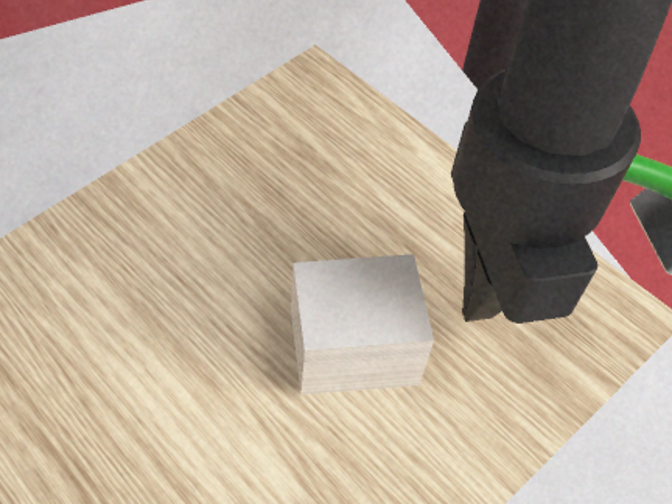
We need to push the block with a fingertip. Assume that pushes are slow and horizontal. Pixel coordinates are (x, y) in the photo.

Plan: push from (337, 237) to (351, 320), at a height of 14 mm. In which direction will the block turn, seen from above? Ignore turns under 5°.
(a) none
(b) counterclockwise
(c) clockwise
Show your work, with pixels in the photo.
In the photo, it goes mostly down.
The center of mass is at (357, 324). Projected to the push's height, it's at (354, 336).
The push's line passes through the center of mass.
Pushing down, through the center of mass, slides it with almost no turn.
Answer: a
